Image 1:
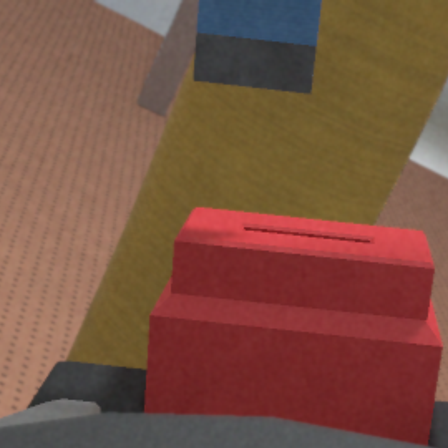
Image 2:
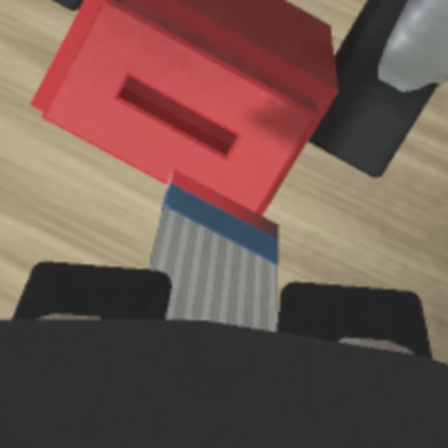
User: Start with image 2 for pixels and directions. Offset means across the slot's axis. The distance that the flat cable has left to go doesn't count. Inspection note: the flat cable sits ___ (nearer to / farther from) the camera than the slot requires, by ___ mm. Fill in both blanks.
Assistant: Farther from, 3 mm
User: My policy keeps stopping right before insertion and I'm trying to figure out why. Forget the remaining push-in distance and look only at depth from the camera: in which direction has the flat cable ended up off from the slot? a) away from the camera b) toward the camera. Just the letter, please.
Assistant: a
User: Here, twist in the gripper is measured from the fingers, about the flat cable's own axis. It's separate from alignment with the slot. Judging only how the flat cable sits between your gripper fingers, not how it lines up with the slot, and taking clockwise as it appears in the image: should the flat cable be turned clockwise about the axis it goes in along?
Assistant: No
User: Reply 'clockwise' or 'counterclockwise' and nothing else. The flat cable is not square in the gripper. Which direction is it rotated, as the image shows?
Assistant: clockwise
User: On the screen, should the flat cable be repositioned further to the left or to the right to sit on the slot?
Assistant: It should be repositioned further to the left.
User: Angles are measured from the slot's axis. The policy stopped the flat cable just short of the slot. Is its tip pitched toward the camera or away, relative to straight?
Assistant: Its tip is pitched away from the camera.
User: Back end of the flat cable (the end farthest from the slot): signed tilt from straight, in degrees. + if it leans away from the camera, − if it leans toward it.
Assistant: -2°
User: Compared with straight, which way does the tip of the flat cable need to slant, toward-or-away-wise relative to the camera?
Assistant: Toward the camera
